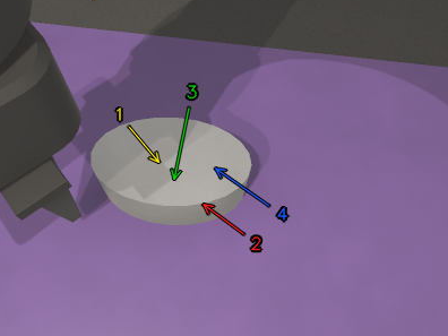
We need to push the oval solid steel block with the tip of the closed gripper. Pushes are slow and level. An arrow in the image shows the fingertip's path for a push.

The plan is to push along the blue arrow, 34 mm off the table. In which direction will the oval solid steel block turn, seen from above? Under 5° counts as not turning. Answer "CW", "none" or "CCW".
CCW
